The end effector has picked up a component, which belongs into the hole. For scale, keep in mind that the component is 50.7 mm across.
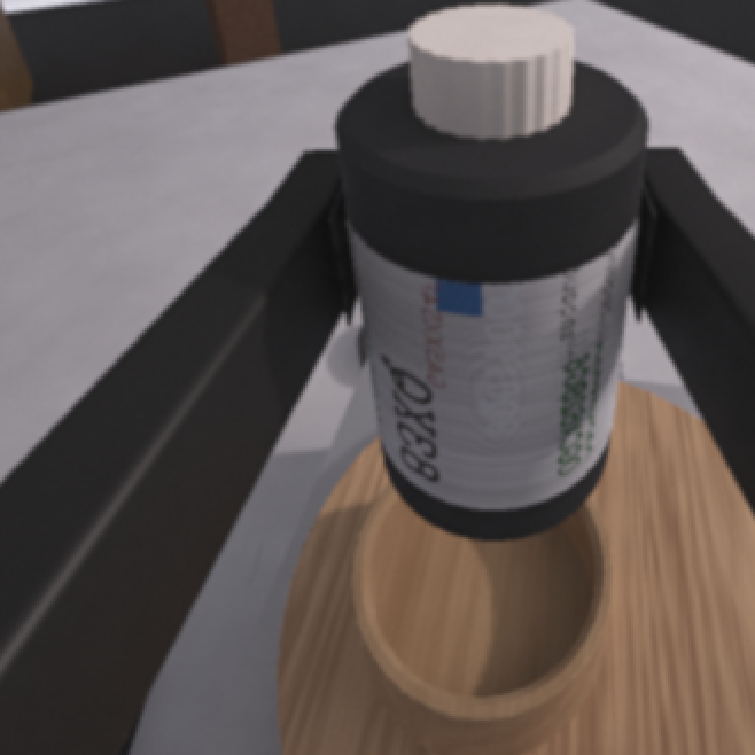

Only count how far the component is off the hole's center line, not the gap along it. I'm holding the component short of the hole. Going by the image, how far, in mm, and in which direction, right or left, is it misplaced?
4 mm, right
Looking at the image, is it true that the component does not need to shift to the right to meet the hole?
Yes
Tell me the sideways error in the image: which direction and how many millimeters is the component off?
Right, 4 mm
